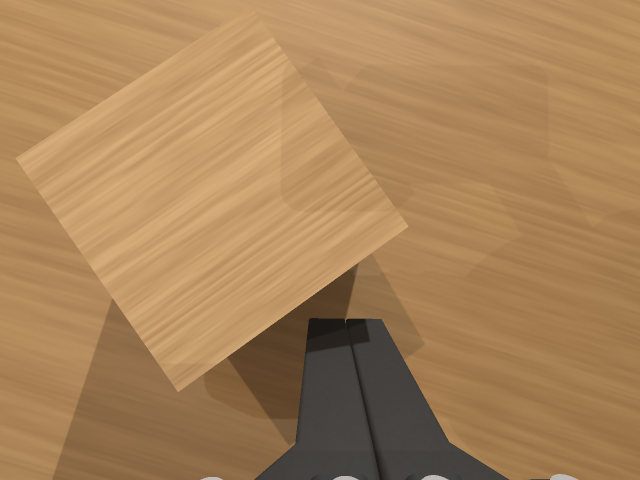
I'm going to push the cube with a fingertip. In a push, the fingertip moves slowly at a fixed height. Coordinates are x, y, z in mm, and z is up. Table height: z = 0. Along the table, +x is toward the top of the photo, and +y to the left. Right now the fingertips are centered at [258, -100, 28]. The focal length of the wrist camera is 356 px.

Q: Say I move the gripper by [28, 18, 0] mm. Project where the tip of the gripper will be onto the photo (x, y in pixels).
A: [274, 249]

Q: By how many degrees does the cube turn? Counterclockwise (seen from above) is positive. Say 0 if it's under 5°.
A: 0

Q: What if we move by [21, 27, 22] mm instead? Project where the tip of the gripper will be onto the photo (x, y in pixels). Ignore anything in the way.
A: [214, 286]

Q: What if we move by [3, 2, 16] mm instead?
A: [340, 368]
